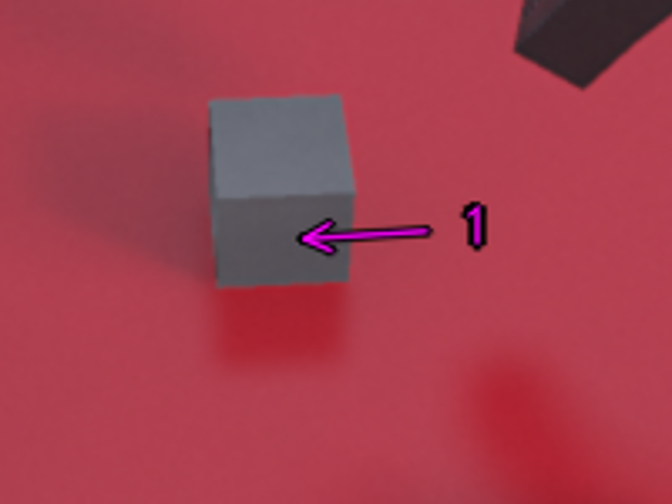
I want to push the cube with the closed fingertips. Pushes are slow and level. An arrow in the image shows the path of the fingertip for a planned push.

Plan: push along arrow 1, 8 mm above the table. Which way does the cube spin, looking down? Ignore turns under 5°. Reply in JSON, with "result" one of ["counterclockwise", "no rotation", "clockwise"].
{"result": "clockwise"}
